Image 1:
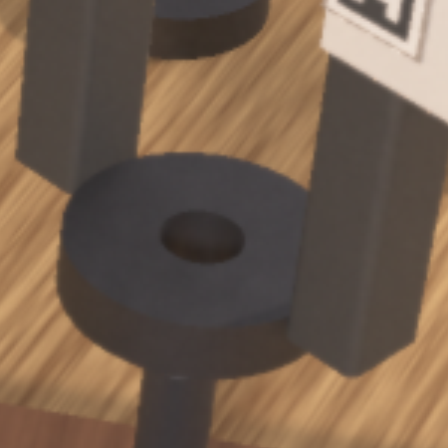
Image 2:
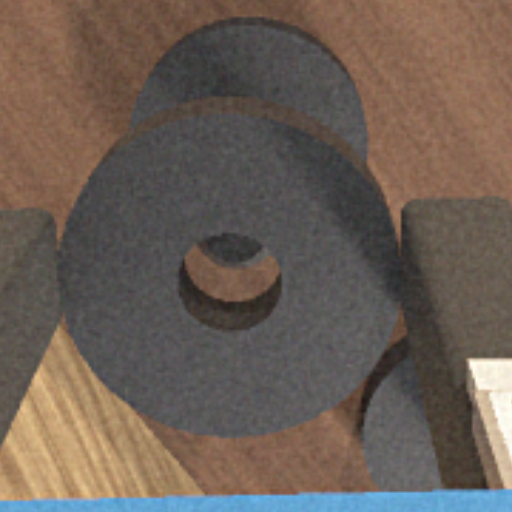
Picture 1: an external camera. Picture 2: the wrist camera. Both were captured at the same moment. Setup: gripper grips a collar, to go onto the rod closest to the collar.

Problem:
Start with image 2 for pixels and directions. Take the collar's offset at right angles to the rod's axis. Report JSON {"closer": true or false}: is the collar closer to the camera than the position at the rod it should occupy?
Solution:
{"closer": true}
